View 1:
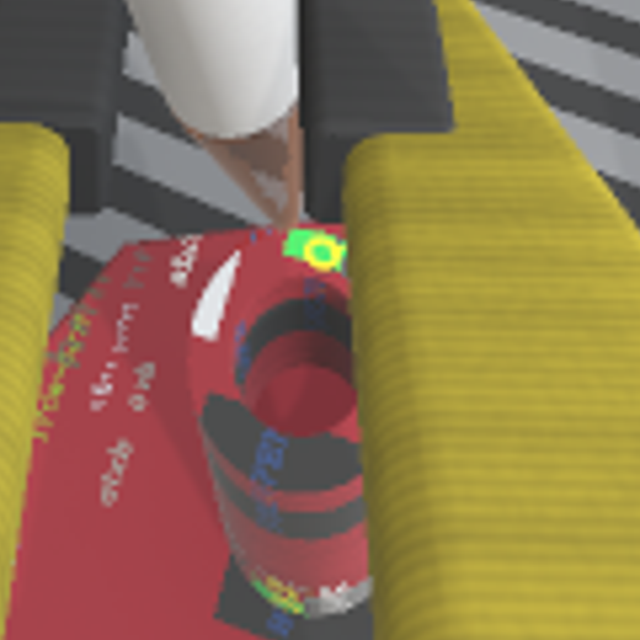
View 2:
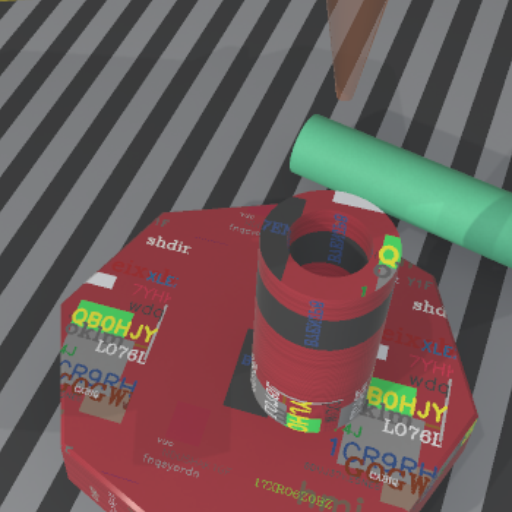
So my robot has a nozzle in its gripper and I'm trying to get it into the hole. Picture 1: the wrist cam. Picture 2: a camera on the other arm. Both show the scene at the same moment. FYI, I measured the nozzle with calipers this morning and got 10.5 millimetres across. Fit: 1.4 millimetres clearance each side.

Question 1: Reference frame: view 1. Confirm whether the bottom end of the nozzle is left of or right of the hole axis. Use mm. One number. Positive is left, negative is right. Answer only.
0.1

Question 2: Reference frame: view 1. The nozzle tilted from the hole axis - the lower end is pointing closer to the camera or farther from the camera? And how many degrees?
closer, 1 degree

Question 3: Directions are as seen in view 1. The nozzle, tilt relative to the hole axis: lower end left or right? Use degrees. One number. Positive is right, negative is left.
6

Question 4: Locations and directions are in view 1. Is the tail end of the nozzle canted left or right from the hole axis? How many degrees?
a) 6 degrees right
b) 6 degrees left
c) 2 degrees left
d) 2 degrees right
b

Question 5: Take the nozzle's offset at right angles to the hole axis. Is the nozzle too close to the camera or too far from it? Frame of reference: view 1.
Too close

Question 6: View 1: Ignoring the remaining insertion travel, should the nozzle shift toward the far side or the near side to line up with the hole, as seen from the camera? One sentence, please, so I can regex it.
It should shift toward the far side.

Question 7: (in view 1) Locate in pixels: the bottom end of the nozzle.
(286, 219)

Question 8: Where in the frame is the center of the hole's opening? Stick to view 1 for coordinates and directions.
(300, 352)

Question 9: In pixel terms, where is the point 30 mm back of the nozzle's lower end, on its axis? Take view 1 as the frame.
(220, 18)

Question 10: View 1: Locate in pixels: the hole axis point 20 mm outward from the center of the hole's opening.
(292, 263)

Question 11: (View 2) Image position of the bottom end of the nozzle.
(344, 96)

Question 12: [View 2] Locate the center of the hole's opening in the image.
(329, 242)

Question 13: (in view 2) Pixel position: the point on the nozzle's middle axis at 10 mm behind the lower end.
(352, 31)

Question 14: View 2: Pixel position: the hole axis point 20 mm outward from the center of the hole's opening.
(343, 153)

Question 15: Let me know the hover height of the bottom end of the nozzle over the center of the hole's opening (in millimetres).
30.8 mm

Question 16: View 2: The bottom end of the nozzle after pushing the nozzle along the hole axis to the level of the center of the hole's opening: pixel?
(323, 242)

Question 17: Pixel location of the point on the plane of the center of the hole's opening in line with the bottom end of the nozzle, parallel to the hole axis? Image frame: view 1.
(300, 364)
